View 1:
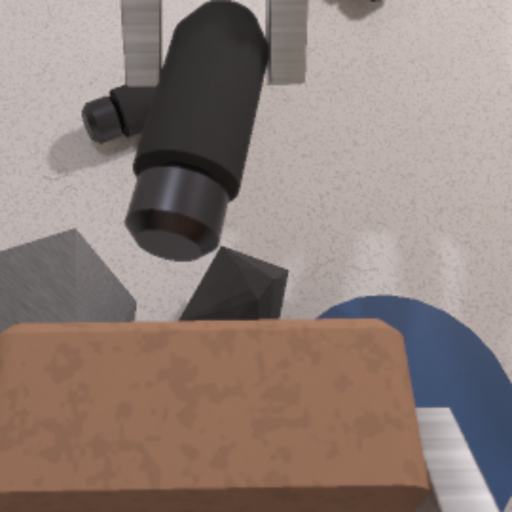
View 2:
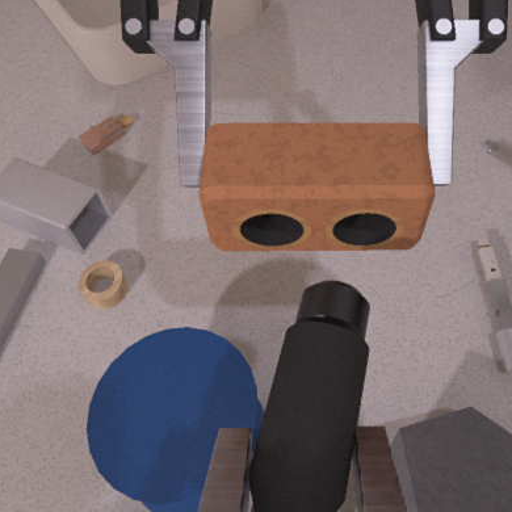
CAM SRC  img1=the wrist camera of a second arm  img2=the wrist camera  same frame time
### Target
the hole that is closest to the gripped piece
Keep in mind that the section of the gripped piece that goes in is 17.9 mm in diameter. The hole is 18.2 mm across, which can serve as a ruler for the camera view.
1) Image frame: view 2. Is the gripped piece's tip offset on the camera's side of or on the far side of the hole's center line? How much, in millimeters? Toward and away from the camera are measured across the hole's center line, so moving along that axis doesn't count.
2.7 mm to the camera's side
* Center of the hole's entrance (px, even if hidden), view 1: [116, 361]

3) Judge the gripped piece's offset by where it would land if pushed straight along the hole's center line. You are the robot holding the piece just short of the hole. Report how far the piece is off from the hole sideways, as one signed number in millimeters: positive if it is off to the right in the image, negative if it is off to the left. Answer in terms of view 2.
-8.2 mm

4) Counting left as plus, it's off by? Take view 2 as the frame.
8.2 mm
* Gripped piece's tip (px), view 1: [168, 246]
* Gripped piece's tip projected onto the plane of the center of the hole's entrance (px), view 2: [334, 226]
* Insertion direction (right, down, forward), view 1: [0.02, 0.76, -0.65]

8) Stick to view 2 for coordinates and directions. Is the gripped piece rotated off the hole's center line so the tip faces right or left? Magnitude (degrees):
13° right

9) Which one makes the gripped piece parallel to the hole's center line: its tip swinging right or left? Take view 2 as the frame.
Left
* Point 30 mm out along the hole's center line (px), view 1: [124, 205]
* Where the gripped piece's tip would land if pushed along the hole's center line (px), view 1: [166, 356]
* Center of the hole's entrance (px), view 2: [364, 229]

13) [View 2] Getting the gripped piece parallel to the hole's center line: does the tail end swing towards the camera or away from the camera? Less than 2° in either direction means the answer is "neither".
Away

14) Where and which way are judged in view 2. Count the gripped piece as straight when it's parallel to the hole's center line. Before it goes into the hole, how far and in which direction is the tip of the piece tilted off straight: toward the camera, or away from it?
5° away from the camera
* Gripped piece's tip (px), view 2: [337, 293]
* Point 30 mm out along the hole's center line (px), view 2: [372, 331]
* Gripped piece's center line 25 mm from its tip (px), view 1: [198, 131]
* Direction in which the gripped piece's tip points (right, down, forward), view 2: [0.21, -0.75, 0.62]
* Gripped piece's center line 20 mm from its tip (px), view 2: [322, 365]

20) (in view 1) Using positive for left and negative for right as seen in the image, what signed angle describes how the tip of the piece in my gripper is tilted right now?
13°

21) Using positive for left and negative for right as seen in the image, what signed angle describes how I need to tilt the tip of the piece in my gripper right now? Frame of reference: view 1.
-13°
